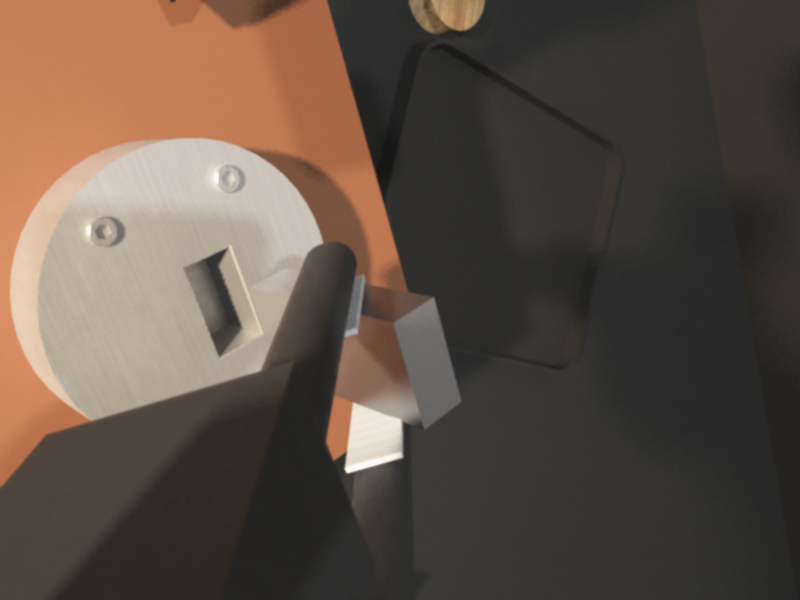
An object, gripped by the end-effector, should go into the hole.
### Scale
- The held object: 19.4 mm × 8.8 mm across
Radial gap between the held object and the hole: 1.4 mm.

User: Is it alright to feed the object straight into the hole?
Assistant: Yes. It's lined up and straight, so push it straight in.
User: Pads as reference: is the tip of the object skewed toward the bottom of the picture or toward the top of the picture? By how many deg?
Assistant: Up, 4.7°
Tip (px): (282, 322)
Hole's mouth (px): (224, 302)
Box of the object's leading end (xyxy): [248, 268, 314, 374]
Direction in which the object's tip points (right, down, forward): [-0.66, -0.14, 0.74]
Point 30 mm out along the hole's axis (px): (300, 324)
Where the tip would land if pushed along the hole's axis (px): (221, 304)
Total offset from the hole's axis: 0.9 mm
